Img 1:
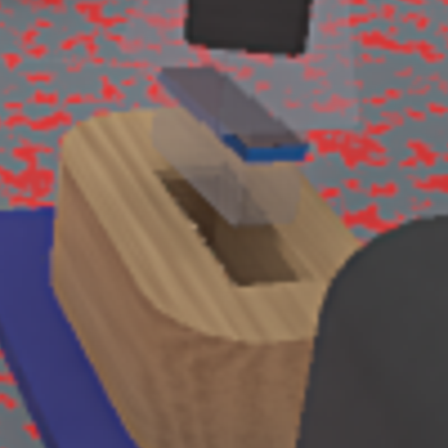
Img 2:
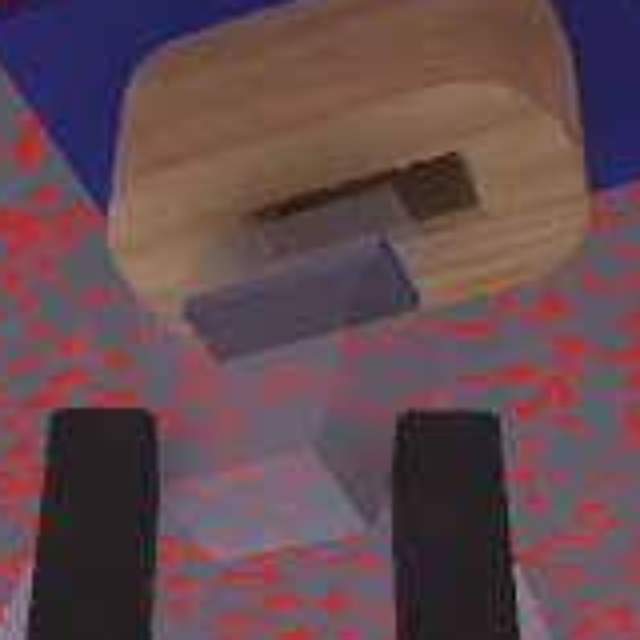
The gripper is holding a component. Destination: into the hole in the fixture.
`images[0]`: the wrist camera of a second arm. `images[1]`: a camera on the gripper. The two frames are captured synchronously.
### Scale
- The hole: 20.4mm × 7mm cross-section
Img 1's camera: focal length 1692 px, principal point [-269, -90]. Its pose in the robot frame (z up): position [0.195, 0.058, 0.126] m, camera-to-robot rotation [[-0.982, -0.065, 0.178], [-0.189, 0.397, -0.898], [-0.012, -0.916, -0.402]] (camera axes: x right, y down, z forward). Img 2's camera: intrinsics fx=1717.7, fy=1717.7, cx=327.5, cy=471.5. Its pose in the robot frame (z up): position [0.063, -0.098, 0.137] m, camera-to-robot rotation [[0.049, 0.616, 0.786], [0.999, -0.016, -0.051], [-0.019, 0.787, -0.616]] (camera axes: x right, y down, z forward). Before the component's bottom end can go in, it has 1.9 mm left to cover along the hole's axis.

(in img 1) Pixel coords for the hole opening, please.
[230, 222]
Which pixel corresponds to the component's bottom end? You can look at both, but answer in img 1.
[218, 182]
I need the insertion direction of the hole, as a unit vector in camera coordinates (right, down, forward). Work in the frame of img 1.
[0.01, 0.92, 0.40]
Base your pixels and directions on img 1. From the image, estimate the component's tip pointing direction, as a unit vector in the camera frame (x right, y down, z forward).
[-0.04, 0.95, 0.32]
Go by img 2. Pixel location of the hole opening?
[363, 215]
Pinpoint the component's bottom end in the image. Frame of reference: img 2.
[311, 239]
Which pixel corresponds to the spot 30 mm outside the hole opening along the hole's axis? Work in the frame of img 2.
[360, 474]
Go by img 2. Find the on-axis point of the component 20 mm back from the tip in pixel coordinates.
[281, 400]
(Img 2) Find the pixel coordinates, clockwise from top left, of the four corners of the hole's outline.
[245, 218], [457, 157], [481, 212], [275, 268]
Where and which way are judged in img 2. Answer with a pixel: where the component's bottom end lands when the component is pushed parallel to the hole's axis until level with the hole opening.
[312, 224]
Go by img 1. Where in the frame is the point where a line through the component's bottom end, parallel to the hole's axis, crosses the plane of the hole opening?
[217, 197]
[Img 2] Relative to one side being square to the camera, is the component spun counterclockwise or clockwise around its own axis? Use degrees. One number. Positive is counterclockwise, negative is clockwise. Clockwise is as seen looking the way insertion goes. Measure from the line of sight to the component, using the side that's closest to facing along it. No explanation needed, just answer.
34.4
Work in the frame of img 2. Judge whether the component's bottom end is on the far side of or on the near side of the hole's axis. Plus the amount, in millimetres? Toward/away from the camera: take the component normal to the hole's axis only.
Far side, 1.4 mm
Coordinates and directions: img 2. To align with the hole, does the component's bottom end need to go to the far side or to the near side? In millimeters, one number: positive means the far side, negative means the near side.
-1.4
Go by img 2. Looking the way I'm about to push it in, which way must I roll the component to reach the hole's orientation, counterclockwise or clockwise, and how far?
Clockwise, 4.5°.
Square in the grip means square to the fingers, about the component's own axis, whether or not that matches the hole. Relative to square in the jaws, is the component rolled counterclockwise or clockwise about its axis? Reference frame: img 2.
Counterclockwise
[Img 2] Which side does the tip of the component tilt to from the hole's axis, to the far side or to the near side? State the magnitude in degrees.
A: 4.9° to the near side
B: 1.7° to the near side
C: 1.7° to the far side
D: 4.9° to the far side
C
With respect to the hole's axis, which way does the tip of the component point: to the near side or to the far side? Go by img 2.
Far side
